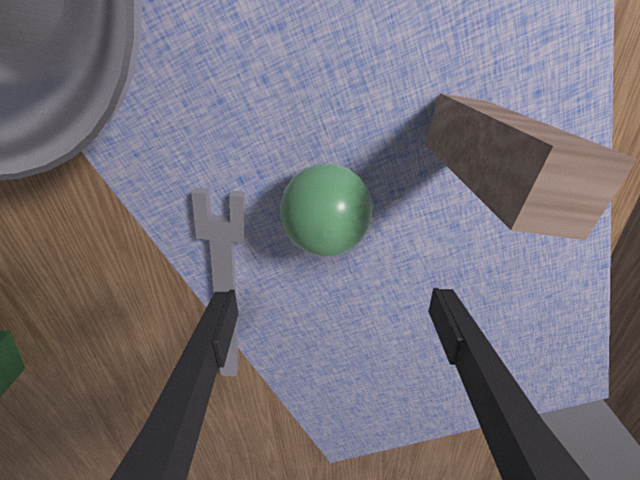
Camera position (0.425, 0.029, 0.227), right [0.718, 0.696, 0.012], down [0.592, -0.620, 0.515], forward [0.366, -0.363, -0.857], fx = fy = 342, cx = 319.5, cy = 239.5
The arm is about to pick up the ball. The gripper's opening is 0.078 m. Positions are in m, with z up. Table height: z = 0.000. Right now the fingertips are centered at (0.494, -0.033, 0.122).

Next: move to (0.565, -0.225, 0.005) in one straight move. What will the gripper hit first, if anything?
Nothing

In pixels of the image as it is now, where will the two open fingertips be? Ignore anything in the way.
(199, 368) and (279, 367)

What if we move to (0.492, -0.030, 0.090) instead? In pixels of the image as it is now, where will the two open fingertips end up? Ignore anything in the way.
(250, 251) and (414, 249)

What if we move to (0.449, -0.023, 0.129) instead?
(137, 226) and (376, 224)
